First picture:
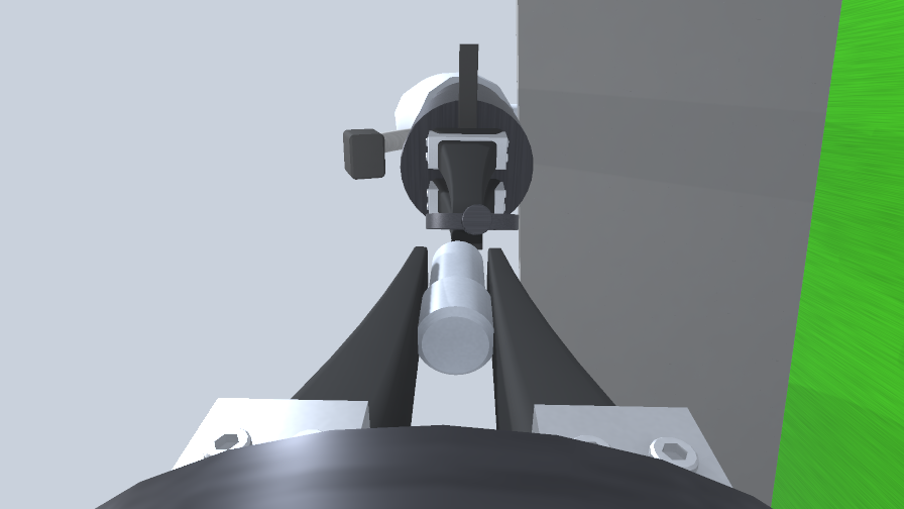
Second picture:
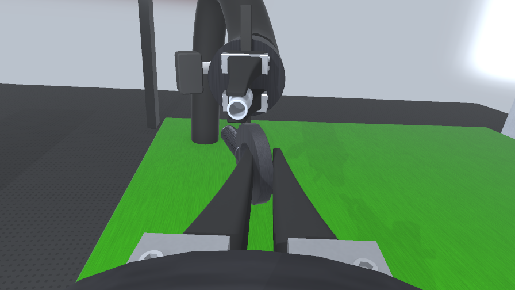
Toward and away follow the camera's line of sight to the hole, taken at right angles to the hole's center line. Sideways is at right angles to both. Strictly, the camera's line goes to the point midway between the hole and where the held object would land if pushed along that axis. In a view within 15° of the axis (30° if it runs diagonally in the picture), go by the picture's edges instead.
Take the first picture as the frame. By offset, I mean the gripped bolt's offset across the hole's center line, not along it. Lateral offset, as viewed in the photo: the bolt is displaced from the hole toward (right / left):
Right

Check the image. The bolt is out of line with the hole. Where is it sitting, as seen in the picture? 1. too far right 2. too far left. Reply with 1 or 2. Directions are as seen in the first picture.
1

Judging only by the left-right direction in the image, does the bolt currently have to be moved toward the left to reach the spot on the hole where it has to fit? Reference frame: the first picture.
Yes

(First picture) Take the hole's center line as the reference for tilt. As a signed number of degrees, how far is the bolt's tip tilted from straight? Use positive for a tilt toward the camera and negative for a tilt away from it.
+22°

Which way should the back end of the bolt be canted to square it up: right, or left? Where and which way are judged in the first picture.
It should be canted right.

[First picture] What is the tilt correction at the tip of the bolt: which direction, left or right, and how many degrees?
Left, 2°

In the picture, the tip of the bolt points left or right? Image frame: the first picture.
right

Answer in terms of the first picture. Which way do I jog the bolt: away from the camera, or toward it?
away

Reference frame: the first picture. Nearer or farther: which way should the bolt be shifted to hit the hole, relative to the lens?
Farther

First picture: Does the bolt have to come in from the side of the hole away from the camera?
No
